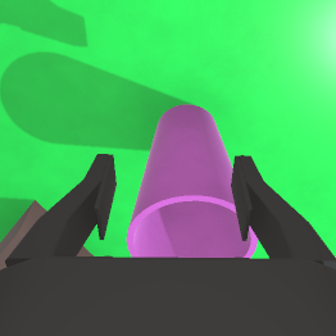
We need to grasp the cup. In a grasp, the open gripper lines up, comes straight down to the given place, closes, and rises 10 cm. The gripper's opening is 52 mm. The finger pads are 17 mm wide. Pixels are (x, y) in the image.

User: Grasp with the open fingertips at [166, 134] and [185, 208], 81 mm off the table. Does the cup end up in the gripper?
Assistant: Yes
